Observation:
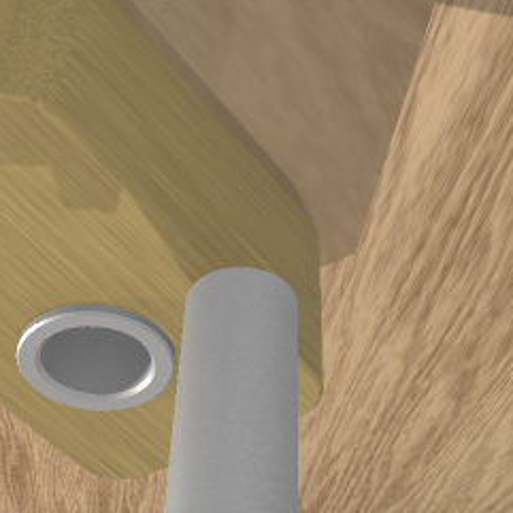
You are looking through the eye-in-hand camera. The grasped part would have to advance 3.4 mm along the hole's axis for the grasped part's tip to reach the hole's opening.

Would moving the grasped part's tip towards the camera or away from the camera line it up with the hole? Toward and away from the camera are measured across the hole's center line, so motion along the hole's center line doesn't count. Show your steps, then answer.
Leading end at [241, 304], hole at [95, 364]
Gap along the axis ≈ 3.4 mm
Pushed straight in, it lands at [242, 283]
Its miss has a component of 94.0 px towards the camera
Scale that way ≈ 4.33 px/mm
Offset = 94.0 / 4.33 = 21.7 mm
Final answer: Away

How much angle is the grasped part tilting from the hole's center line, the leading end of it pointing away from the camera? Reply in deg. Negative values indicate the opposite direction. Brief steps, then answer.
If it were straight, the grasped part would be seen about 53° from end-on
It's seen about 53° from end-on
Its back end leans 53 - 53 = 0°
Final answer: 0
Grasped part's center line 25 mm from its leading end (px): [232, 484]
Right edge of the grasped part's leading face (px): [296, 309]
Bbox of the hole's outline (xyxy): [39, 329, 151, 398]
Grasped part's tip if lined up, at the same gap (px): [91, 385]
